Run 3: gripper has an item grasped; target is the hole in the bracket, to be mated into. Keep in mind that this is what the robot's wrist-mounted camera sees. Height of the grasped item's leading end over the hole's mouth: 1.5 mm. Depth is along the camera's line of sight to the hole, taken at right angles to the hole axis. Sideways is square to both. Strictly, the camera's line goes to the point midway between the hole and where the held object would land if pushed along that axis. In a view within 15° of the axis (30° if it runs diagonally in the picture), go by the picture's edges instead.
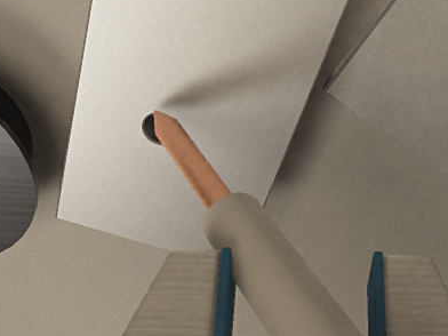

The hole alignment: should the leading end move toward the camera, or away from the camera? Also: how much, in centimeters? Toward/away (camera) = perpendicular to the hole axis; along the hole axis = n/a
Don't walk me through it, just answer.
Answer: Away, 0.40 cm
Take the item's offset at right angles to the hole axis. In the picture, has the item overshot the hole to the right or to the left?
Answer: It has overshot to the left.
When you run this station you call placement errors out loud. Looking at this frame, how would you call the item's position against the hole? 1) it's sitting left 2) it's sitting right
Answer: 1
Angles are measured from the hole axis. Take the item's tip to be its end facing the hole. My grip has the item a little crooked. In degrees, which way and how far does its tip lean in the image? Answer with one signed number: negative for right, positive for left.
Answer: 25°
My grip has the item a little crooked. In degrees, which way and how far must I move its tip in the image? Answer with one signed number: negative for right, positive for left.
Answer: -25°
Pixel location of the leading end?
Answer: (155, 111)
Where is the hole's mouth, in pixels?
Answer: (160, 129)
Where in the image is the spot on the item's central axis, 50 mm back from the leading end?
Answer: (267, 268)
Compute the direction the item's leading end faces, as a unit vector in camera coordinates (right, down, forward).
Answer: [-0.47, -0.62, 0.62]
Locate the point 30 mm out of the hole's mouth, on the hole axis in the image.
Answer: (129, 221)
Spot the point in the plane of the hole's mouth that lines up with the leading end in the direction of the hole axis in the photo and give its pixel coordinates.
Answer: (156, 107)
